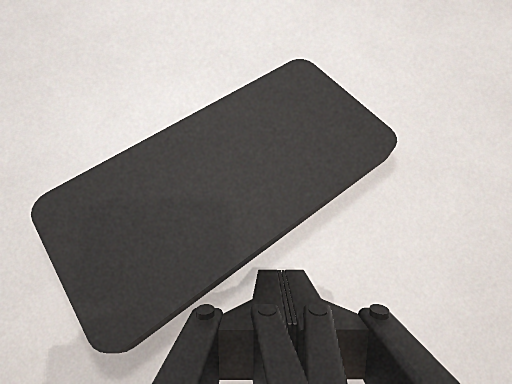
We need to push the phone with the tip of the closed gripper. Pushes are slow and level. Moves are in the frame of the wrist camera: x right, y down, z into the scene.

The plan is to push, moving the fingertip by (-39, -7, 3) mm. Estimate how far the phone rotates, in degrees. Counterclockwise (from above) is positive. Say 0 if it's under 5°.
-17
